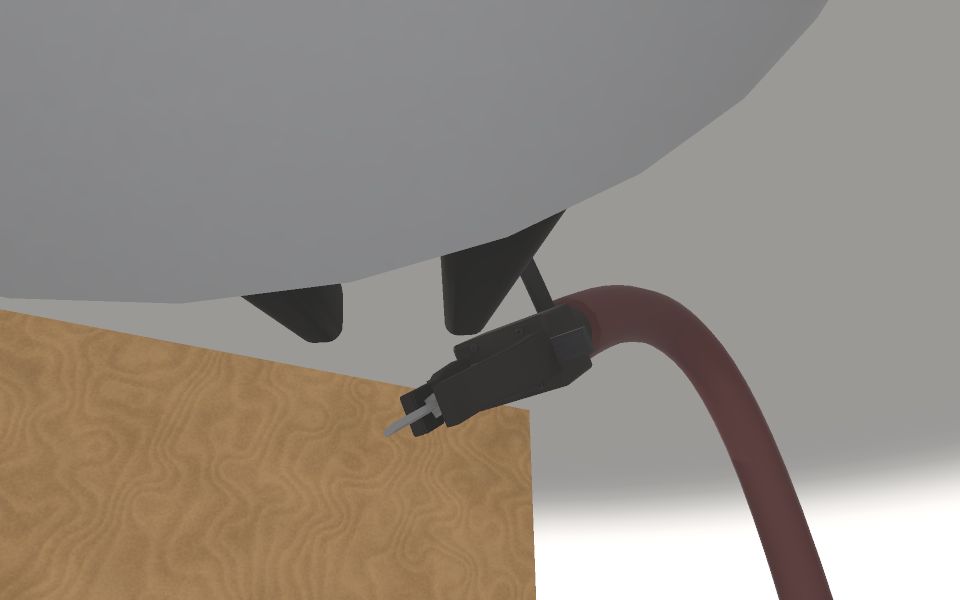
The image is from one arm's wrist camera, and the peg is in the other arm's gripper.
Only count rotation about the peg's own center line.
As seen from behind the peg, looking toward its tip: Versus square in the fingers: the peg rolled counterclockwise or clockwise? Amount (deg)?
Clockwise, 18°
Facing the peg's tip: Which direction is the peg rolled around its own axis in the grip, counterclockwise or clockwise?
Counterclockwise
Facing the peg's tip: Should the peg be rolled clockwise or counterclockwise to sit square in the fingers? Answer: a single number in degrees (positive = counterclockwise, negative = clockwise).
-18
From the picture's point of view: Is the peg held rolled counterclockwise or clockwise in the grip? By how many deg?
Counterclockwise, 18°
